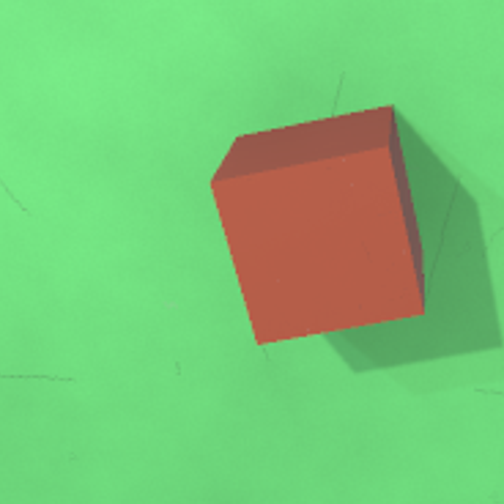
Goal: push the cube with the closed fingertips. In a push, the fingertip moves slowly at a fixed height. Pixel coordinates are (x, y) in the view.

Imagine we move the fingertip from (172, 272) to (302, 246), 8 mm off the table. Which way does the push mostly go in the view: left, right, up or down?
right

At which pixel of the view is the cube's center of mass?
(326, 221)

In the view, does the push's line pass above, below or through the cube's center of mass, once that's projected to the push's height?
Below it

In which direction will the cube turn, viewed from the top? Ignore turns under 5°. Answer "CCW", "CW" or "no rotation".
CCW
